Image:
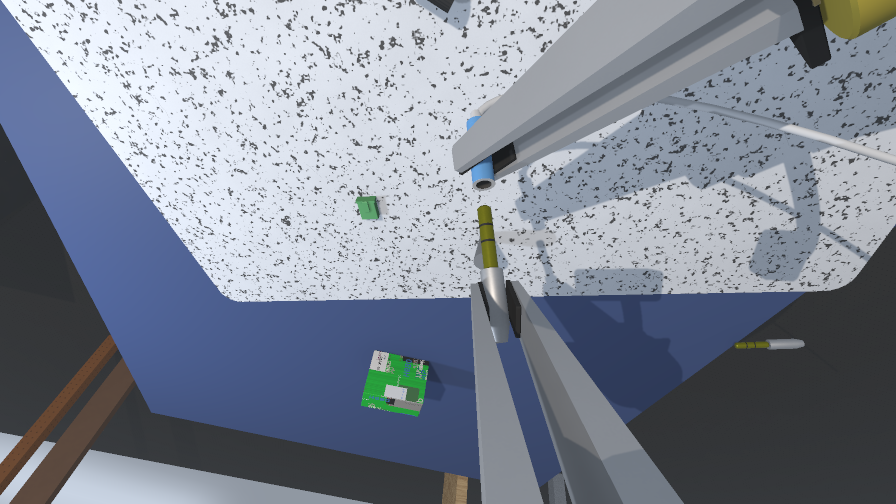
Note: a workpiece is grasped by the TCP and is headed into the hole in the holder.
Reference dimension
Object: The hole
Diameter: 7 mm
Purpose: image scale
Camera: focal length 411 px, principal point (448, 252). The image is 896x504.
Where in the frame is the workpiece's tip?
(483, 207)
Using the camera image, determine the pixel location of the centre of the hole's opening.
(483, 184)
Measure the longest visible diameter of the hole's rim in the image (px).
16
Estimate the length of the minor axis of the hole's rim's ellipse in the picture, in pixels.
8
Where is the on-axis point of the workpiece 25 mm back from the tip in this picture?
(490, 259)
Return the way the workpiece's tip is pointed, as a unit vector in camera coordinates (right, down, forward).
[-0.08, -0.95, 0.31]
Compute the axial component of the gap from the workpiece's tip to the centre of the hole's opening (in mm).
7.0
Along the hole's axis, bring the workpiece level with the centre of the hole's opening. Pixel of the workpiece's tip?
(482, 193)
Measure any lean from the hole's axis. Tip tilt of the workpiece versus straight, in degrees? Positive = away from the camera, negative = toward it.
-4°
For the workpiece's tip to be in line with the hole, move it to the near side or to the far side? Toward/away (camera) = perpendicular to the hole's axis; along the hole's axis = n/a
Near side
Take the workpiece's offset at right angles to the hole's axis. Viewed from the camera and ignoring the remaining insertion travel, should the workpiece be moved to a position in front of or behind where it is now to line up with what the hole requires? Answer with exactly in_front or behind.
in_front
